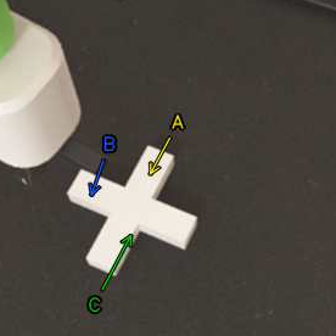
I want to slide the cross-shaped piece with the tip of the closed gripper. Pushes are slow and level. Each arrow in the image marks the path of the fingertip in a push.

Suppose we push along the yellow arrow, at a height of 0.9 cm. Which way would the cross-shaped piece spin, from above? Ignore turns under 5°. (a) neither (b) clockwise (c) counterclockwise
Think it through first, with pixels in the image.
The push goes from (169, 137) to (150, 173).
In the image, it goes mostly down.
The center of mass is at (132, 208).
The push's line passes through the center of mass.
Pushing down, through the center of mass, slides it with almost no turn.
Answer: a
